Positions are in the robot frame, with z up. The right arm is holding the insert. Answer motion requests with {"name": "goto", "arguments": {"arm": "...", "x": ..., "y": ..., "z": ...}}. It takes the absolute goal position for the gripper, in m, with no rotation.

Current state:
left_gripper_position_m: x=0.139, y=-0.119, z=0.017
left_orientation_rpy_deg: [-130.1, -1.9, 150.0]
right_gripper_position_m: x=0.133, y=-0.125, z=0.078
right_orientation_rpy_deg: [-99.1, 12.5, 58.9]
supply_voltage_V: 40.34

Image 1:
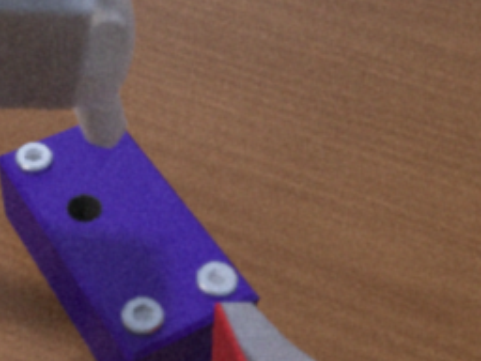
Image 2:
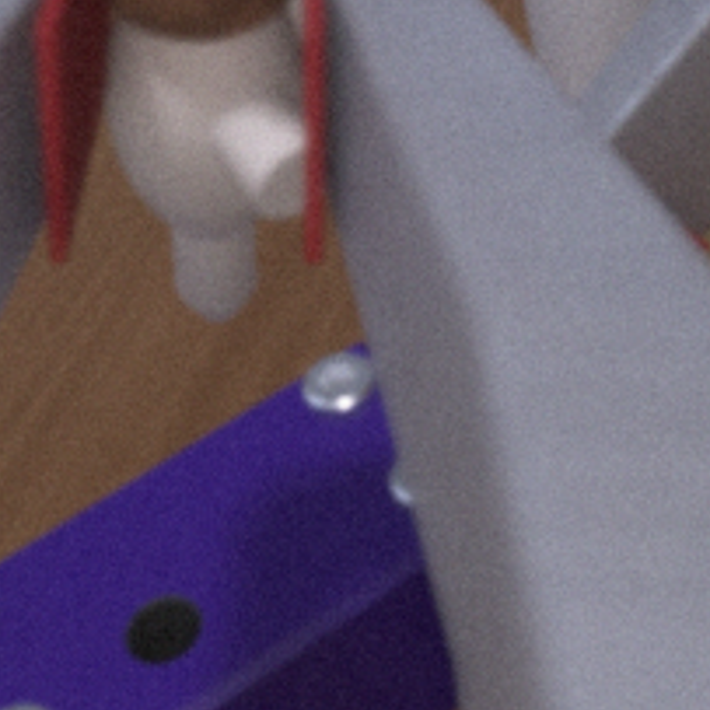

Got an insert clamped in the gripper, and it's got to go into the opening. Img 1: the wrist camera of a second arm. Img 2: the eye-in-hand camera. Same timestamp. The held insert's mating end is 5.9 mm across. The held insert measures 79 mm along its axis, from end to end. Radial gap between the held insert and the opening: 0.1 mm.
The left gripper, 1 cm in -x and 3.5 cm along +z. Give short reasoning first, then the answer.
Now at x=0.139, y=-0.119, z=0.017
Move by x=-0.010, y=0.000, z=0.035
x: 0.139 - 0.010 = 0.129
y: -0.119 + 0.000 = -0.119
z: 0.017 + 0.035 = 0.052
Answer: {"name": "goto", "arguments": {"arm": "left", "x": 0.129, "y": -0.119, "z": 0.052}}

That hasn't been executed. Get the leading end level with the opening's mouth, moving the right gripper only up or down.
{"name": "goto", "arguments": {"arm": "right", "x": 0.133, "y": -0.125, "z": 0.049}}
